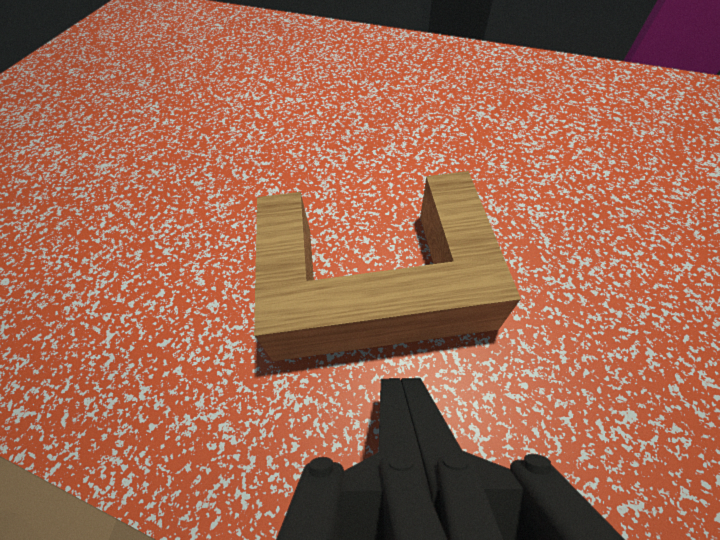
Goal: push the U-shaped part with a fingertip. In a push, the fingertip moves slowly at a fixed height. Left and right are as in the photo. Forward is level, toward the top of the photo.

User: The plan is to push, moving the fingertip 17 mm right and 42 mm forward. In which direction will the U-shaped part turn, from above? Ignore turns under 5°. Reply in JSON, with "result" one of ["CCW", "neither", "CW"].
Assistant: {"result": "CCW"}

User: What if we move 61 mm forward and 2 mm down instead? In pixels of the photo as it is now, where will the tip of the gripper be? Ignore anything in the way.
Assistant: (393, 266)

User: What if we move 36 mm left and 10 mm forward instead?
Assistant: (303, 381)

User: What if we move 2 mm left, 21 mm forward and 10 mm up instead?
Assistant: (393, 342)
